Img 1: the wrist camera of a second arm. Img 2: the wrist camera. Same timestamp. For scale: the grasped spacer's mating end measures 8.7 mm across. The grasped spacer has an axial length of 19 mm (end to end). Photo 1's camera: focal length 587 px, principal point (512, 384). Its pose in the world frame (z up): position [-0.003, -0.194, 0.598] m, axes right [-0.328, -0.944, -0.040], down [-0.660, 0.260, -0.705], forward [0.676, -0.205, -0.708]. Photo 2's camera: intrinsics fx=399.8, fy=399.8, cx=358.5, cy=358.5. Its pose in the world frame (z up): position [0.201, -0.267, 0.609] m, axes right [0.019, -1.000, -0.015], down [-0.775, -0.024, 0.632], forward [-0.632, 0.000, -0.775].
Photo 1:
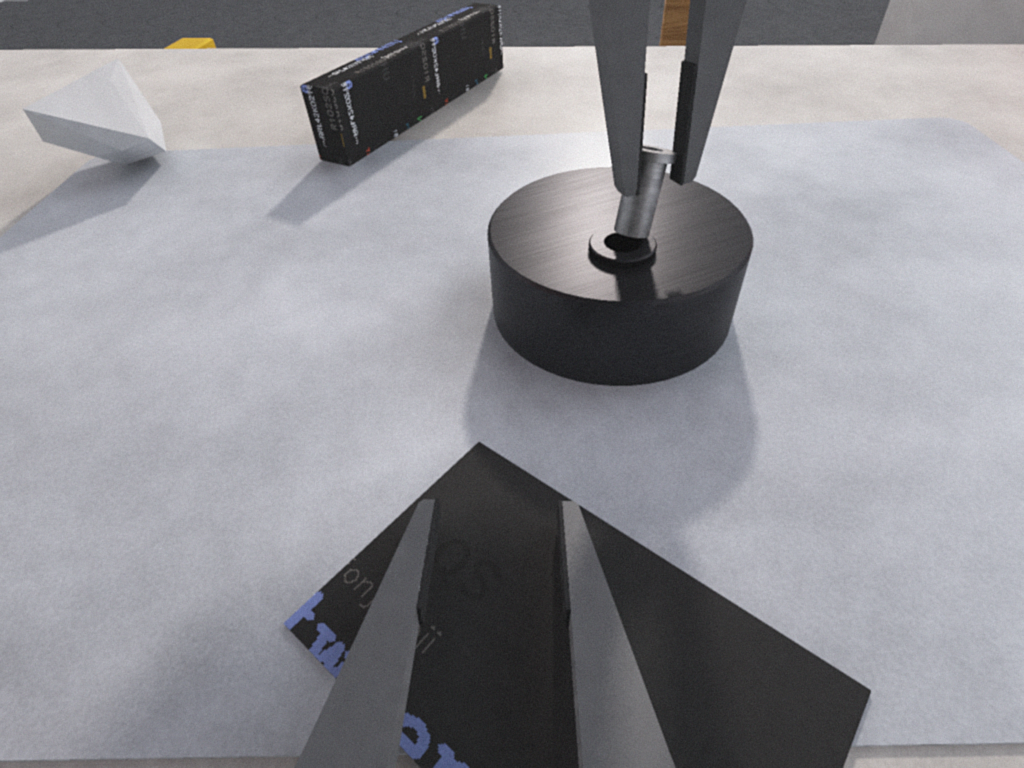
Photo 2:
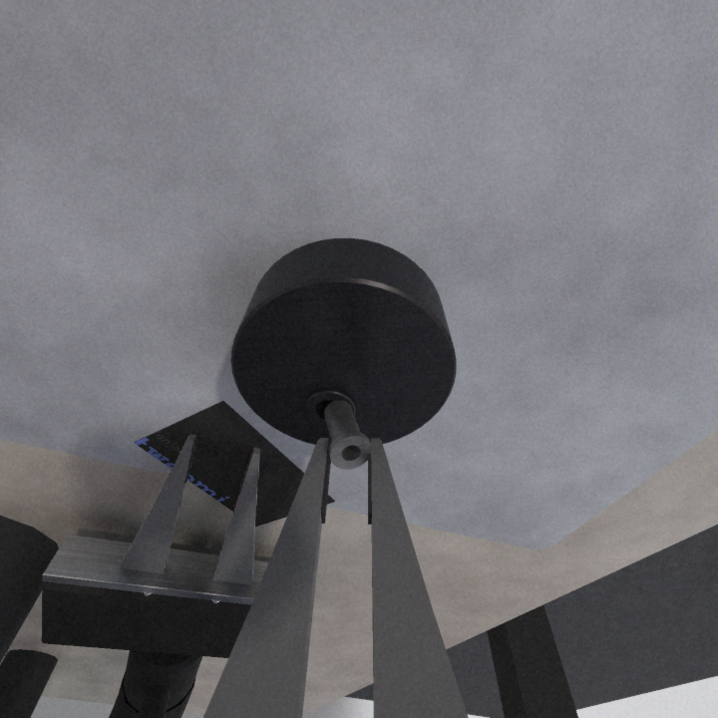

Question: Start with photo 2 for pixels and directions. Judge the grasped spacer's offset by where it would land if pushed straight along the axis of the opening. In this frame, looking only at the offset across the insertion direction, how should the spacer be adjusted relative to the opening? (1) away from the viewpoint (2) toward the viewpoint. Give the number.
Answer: 1
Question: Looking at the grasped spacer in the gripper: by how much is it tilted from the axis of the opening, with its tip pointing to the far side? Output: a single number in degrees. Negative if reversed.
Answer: +11.6
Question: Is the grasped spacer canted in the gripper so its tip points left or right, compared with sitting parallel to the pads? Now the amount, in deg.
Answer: left, 14.3°
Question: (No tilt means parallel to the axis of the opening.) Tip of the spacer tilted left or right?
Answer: Left
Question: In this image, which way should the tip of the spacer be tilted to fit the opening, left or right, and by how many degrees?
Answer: Right, 13.2 degrees
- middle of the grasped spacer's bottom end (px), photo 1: (631, 232)
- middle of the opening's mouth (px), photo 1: (622, 242)
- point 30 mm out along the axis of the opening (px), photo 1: (636, 115)
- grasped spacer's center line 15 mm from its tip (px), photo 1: (646, 168)
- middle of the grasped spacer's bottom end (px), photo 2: (337, 411)
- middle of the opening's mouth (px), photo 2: (329, 410)
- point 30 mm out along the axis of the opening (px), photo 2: (321, 494)
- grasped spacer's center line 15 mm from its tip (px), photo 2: (347, 442)
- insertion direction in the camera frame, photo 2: [0.02, -0.63, 0.77]
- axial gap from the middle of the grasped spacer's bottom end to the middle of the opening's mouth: 1.5 mm
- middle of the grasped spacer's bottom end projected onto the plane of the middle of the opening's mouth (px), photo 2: (338, 408)
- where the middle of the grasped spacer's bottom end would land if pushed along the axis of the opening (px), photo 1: (630, 237)
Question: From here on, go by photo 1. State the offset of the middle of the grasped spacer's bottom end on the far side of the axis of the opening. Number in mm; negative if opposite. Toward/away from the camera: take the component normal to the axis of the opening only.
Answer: +2.3
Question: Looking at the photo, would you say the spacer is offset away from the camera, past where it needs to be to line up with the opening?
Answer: Yes
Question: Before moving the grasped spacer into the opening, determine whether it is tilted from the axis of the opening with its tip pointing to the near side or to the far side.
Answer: near side
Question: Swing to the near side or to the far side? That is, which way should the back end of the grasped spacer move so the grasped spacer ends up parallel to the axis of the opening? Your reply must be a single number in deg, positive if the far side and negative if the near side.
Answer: -16.1
